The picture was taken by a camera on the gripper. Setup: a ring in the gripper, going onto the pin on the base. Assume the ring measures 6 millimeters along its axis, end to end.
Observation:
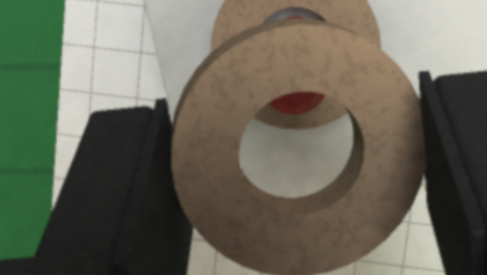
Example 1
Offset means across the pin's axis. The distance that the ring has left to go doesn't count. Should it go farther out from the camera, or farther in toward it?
Farther in toward the camera, 2 mm.

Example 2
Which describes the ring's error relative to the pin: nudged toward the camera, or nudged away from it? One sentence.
It's nudged away from the camera.

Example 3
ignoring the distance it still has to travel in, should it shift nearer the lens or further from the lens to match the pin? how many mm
nearer the lens, 2 mm

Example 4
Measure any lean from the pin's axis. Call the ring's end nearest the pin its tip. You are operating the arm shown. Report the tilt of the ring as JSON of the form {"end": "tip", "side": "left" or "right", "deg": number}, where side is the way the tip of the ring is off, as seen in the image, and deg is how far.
{"end": "tip", "side": "left", "deg": 11.4}

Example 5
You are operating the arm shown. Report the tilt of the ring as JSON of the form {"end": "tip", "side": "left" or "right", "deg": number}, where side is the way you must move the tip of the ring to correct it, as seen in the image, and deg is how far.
{"end": "tip", "side": "right", "deg": 11.4}
